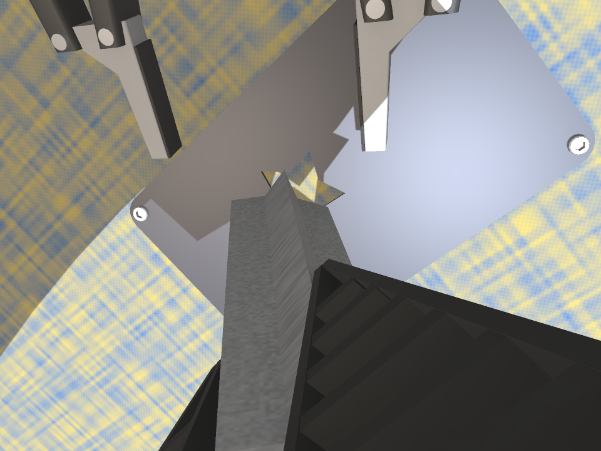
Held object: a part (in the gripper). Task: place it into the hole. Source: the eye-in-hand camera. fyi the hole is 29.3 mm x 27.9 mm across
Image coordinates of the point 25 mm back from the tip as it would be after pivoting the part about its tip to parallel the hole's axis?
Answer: (256, 249)
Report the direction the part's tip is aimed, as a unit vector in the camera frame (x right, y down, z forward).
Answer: [-0.11, -0.42, 0.90]
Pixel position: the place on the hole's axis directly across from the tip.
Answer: (286, 217)
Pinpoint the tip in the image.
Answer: (278, 216)
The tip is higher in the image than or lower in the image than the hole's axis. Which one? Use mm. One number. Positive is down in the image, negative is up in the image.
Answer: -0.4
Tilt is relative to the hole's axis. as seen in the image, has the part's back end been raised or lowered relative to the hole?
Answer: it's been lowered.
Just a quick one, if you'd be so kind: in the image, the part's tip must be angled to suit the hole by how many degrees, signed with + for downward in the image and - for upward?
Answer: +5°
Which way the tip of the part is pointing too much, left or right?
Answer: It points too much to the left.
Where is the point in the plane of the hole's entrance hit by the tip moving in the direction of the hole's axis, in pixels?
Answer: (293, 194)
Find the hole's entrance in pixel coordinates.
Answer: (299, 195)
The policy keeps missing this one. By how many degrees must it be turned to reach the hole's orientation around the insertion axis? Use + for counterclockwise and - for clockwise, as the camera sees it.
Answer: -5°
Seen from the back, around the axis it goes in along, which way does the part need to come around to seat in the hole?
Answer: Clockwise
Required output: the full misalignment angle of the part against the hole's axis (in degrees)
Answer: 17
